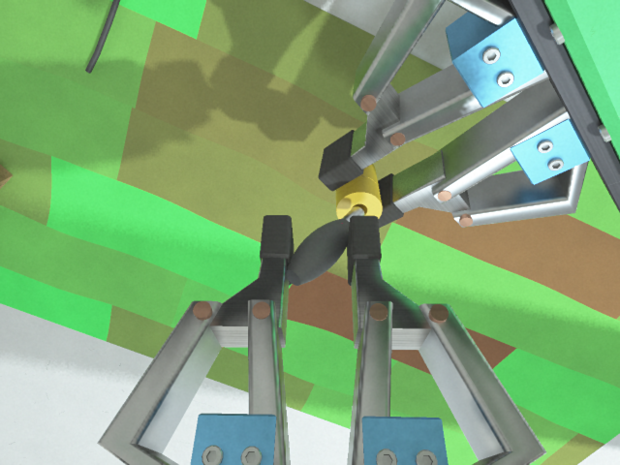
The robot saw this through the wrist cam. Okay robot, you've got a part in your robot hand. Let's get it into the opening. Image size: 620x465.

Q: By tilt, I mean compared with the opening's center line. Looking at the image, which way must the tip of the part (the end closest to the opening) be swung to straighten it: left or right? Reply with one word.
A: left
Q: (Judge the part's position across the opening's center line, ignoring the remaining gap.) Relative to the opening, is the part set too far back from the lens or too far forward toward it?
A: Too far forward toward the lens, 2.7 mm.
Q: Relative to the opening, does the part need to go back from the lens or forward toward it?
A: Back from the lens, 2.7 mm.
